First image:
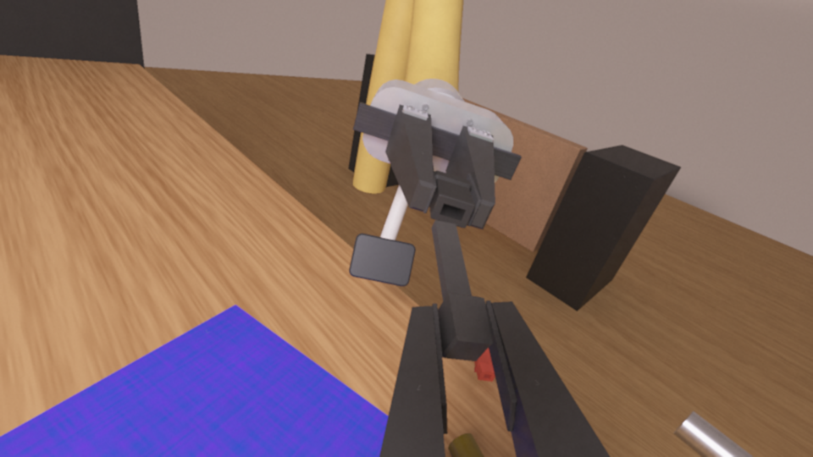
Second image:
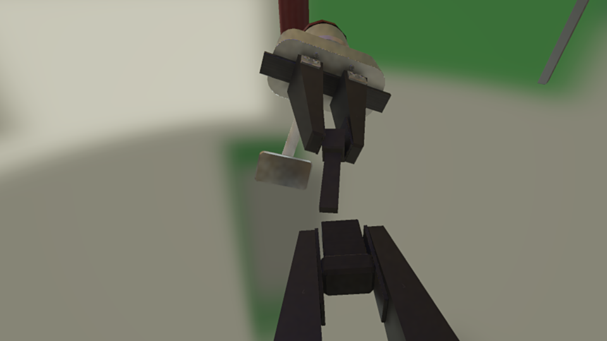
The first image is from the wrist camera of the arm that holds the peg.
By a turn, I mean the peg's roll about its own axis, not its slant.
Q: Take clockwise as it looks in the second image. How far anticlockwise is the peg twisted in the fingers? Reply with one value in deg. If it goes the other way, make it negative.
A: +22
